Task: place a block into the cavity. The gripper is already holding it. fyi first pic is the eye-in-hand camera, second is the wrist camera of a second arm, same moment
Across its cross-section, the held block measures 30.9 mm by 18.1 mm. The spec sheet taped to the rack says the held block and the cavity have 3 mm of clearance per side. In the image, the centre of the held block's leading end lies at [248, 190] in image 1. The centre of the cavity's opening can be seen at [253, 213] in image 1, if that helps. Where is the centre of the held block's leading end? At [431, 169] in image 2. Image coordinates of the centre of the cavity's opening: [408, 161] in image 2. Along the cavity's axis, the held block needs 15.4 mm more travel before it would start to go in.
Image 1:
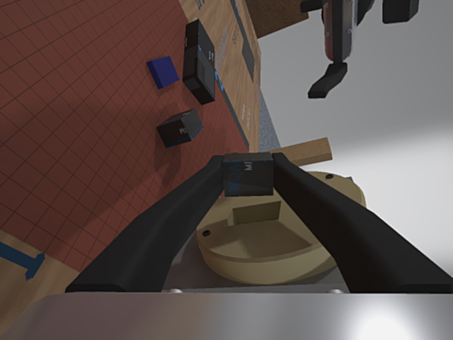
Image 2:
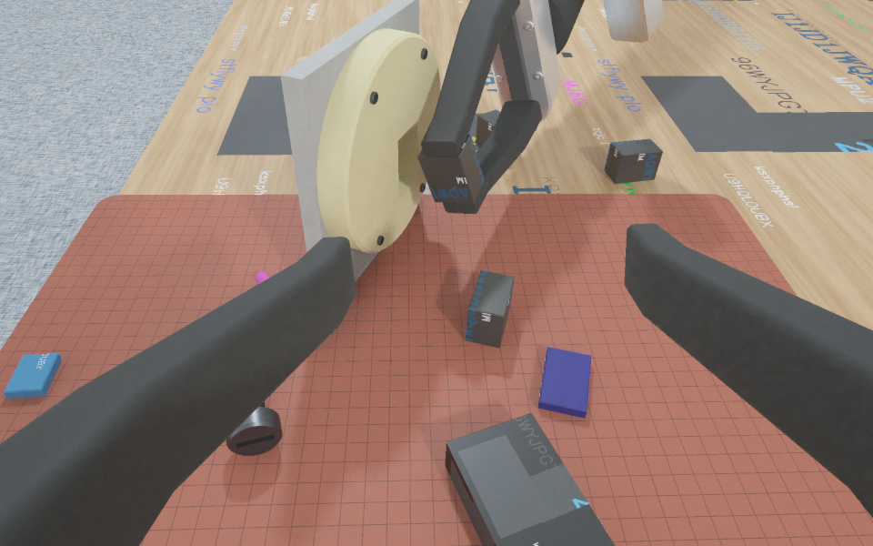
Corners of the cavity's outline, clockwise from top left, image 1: [232, 208], [281, 200], [278, 219], [223, 226]
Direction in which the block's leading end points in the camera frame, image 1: [0.07, 0.94, 0.35]
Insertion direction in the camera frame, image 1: [0.31, 0.91, 0.28]
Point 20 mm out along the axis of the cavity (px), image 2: [442, 169]
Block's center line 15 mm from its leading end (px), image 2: [457, 169]
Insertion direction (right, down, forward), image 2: [-0.92, -0.27, 0.28]
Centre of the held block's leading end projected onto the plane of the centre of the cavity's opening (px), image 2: [405, 162]
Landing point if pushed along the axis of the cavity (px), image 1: [255, 210]

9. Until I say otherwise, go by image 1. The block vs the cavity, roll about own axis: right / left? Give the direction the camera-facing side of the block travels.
Right

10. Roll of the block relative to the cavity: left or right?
Right

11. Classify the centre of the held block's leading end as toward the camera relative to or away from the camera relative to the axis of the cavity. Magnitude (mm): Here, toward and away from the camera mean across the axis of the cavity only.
2.9 mm away

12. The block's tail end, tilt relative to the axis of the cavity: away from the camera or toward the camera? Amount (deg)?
4° toward

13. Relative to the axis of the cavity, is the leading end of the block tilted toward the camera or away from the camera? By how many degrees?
4° away

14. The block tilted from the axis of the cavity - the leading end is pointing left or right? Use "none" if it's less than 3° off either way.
Left

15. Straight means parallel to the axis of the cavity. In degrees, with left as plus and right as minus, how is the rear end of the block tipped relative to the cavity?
-14°
